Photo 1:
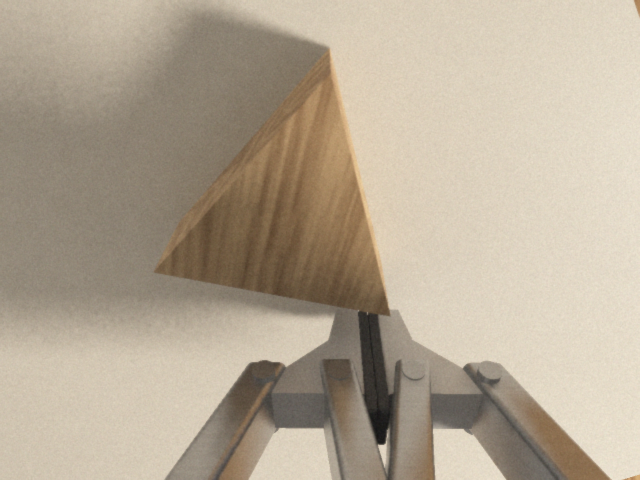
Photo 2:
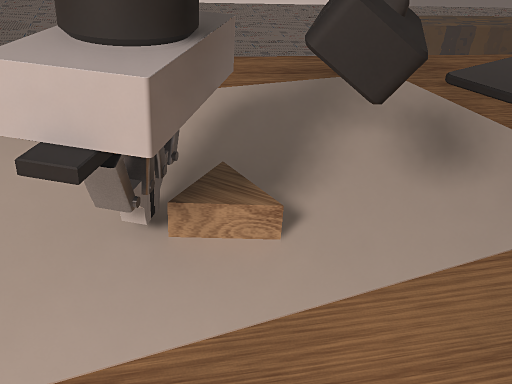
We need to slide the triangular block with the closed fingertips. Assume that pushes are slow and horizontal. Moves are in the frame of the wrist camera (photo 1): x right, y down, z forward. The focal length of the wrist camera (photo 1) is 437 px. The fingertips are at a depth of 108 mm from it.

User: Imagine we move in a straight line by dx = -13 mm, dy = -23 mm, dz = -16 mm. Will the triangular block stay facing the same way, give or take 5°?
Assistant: No

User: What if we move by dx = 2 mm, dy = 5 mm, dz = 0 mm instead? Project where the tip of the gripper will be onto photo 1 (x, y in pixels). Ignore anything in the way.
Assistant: (373, 347)
